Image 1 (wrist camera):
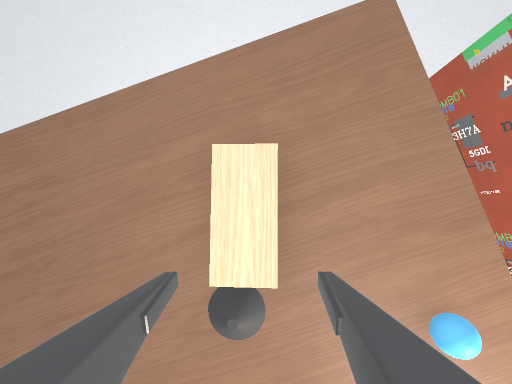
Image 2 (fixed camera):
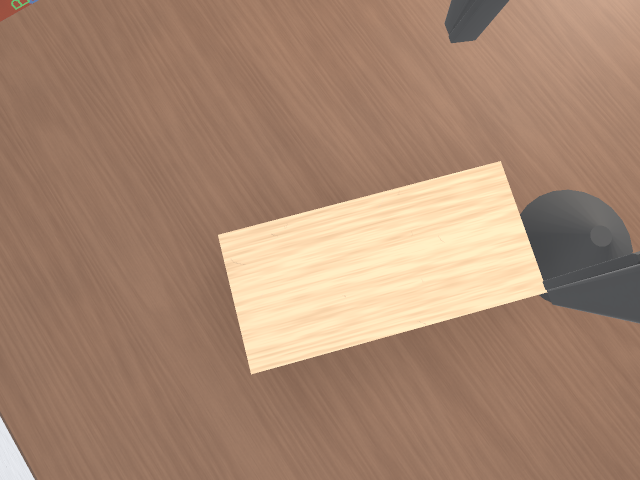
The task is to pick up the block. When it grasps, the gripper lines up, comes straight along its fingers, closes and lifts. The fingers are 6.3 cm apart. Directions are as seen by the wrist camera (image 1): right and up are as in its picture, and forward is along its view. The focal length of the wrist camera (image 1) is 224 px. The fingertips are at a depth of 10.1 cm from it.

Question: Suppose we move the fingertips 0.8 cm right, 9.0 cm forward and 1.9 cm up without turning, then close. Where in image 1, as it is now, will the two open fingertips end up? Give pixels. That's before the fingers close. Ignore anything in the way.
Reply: (223, 216) and (297, 215)

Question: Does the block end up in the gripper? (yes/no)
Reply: no

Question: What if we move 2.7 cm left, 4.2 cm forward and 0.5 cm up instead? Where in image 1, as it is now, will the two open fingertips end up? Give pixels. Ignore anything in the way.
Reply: (158, 245) and (255, 244)

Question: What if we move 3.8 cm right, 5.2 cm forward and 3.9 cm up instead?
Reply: (259, 192) and (353, 190)

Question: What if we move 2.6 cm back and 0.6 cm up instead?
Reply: (150, 290) and (340, 290)

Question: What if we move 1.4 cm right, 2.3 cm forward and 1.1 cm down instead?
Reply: (217, 282) and (330, 282)

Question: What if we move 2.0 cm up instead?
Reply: (178, 236) and (318, 234)

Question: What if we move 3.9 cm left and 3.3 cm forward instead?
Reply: (133, 257) and (236, 256)

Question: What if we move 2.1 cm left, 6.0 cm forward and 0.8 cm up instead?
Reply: (178, 235) and (265, 234)
